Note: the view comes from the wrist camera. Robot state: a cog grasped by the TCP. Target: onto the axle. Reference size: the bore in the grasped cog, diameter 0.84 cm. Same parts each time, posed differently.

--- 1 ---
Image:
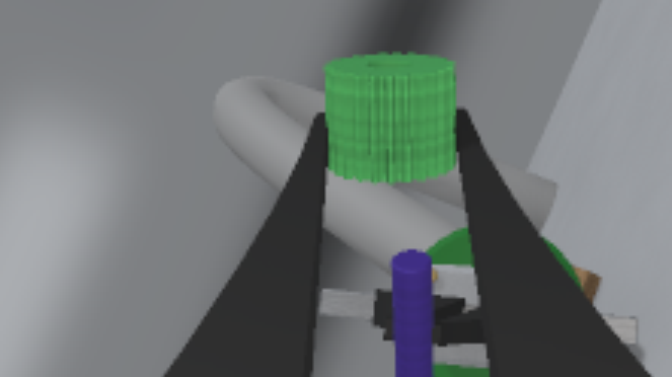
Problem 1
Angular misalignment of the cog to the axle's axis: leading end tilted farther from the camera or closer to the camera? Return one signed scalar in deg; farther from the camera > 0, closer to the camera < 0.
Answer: -13
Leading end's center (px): x=391, y=164
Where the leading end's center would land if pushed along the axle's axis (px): x=395, y=280
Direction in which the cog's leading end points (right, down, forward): [0.01, 0.98, 0.19]

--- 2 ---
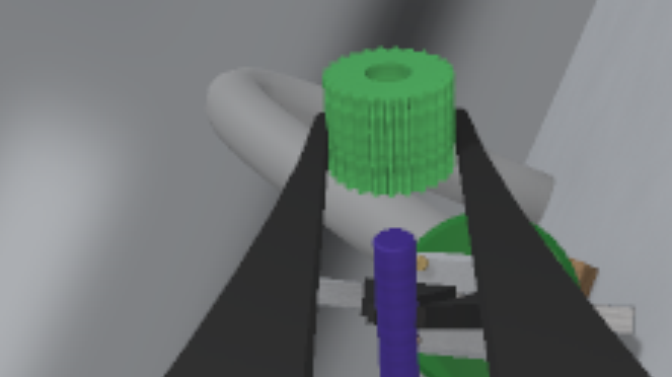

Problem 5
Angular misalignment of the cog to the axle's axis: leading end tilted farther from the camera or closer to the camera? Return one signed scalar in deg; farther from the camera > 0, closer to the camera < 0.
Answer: 0
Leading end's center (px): x=391, y=165
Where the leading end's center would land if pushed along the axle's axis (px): x=394, y=238
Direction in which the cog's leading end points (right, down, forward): [0.02, 0.92, 0.40]
